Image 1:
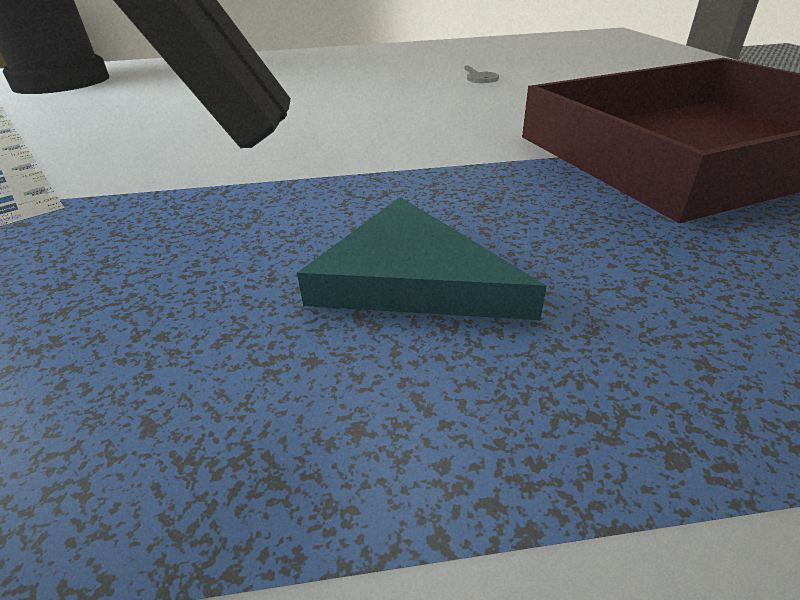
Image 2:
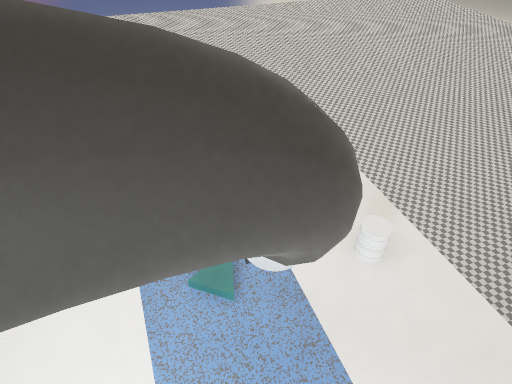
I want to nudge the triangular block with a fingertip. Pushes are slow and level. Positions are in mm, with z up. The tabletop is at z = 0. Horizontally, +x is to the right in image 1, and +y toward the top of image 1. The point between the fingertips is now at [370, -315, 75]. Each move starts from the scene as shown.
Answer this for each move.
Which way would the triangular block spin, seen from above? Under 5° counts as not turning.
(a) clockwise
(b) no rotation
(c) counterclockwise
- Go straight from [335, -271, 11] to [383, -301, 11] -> c
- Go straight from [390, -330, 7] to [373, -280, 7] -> a
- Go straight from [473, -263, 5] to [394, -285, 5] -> a
